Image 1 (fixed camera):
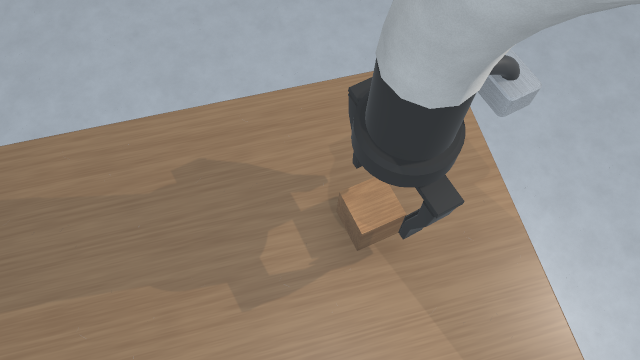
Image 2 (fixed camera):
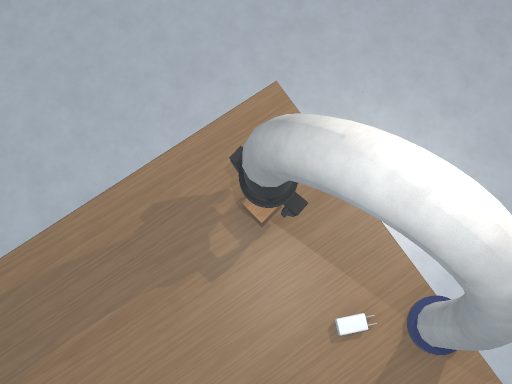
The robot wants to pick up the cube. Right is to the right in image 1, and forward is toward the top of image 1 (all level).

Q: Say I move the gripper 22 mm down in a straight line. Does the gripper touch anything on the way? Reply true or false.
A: false
